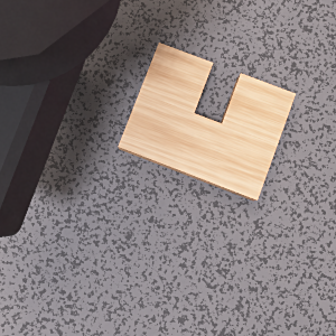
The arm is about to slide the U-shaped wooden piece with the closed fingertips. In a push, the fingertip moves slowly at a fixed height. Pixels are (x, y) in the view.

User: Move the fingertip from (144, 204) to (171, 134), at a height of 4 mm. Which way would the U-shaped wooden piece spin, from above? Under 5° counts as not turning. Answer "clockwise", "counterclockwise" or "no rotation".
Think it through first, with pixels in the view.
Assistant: In the view, it goes mostly up.
The center of mass is at (205, 124).
The push's line passes left of the center of mass.
Pushing up, left of the center of mass, turns it clockwise.
Answer: clockwise
